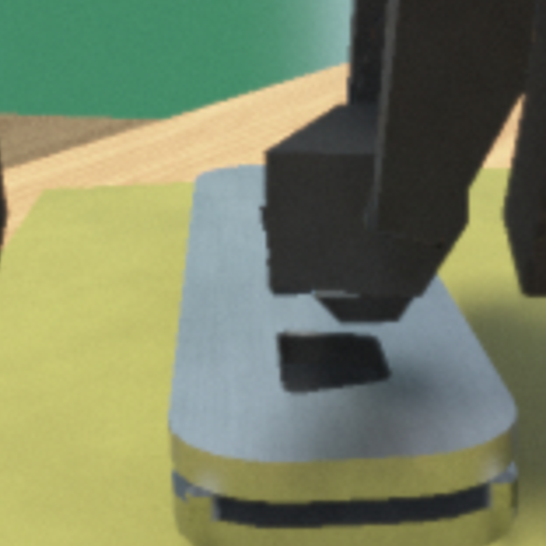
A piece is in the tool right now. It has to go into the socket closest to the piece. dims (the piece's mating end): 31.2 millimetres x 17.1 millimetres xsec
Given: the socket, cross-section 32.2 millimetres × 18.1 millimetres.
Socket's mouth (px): (331, 358)
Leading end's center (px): (377, 308)
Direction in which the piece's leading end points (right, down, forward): [0.04, 0.98, 0.21]
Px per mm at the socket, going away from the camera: 1.9
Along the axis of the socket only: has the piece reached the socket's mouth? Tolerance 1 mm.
No
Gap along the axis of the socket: 7 mm
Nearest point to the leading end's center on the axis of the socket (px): (330, 322)
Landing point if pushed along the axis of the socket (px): (378, 342)
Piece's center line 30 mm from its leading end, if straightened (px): (374, 149)
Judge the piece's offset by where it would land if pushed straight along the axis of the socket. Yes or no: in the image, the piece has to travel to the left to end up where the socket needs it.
Yes
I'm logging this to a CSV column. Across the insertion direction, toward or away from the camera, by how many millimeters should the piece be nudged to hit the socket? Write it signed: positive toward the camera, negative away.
8
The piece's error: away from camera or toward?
Away from the camera.
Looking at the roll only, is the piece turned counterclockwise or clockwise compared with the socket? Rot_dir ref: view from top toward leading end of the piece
Clockwise
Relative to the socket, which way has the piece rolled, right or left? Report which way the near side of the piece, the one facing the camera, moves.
Left
